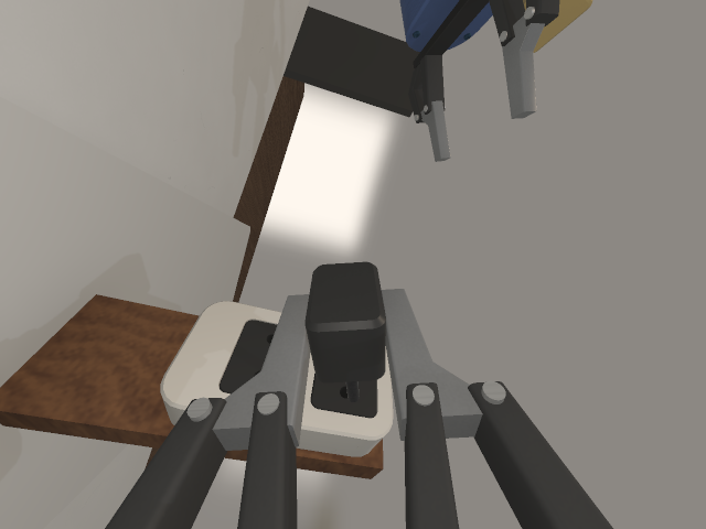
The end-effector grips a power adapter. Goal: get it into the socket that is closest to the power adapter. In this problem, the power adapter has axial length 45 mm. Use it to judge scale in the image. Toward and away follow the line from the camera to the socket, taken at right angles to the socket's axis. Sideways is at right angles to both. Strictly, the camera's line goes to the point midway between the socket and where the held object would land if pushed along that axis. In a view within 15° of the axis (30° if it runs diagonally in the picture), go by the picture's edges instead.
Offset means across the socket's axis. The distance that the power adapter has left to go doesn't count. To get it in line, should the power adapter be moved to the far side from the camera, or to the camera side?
To the far side from the camera, 10.1 mm.
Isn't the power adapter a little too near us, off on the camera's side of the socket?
Yes
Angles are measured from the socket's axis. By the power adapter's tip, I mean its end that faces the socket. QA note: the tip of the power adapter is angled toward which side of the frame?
Right
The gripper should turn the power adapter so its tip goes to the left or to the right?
So the tip goes to the left.
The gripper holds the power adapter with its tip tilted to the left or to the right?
The tip is tilted to the right.
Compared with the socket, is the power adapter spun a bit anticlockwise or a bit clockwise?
anticlockwise
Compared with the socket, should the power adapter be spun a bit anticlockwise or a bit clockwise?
clockwise
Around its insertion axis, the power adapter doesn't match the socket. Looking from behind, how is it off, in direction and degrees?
Counter-clockwise by 4°
